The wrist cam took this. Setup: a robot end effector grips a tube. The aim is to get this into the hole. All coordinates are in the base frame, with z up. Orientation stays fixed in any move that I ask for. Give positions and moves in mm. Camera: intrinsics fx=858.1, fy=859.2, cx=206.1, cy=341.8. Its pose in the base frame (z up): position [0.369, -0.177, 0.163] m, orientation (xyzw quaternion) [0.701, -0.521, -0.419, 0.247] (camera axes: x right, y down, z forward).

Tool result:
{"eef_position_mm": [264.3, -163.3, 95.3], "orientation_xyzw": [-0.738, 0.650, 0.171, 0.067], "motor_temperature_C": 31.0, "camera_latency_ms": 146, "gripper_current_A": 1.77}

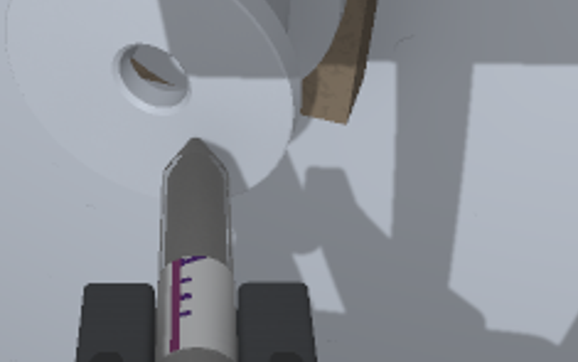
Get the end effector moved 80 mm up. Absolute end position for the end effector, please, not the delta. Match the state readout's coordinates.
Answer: [264.3, -163.3, 175.3]
